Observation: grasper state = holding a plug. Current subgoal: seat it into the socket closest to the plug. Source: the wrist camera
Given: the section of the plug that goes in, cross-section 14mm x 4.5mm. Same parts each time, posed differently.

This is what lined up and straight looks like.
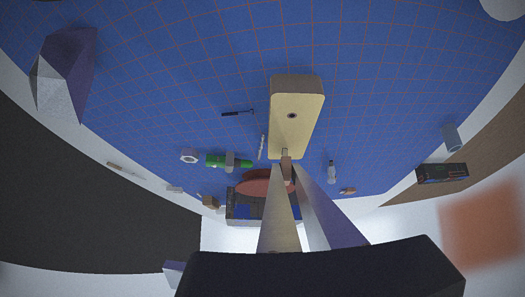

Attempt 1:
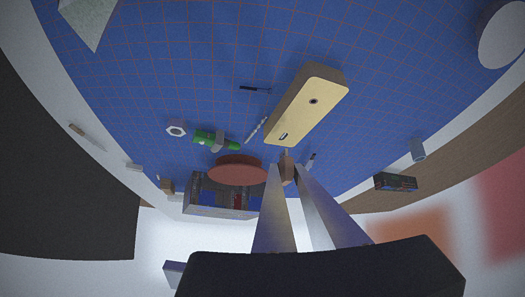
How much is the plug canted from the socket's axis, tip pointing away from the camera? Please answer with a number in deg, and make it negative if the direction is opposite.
0
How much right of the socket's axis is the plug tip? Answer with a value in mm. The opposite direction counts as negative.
0
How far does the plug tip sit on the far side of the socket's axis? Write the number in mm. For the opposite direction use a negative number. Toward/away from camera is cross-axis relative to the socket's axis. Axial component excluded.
0
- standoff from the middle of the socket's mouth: 16 mm

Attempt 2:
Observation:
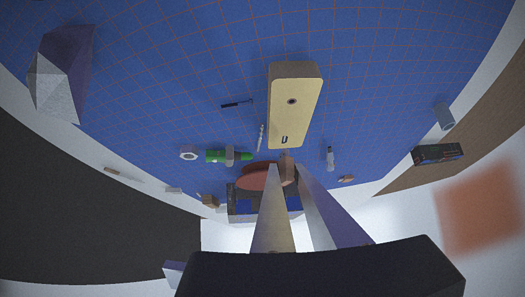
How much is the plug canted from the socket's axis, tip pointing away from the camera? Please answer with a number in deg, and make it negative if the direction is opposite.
+1
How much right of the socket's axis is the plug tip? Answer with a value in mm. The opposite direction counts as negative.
-2
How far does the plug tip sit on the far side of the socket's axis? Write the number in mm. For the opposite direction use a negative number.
+2
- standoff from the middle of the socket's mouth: 11 mm

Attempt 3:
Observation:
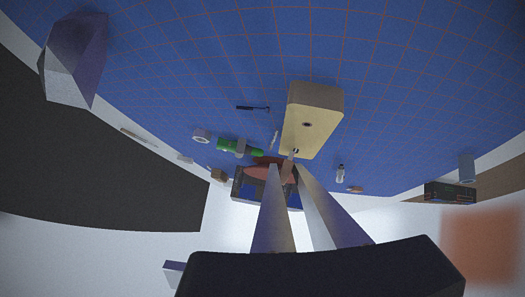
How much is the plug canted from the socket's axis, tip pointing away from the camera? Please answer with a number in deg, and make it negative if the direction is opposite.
-8
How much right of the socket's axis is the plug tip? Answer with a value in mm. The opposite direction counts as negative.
-3
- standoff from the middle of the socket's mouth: 2 mm
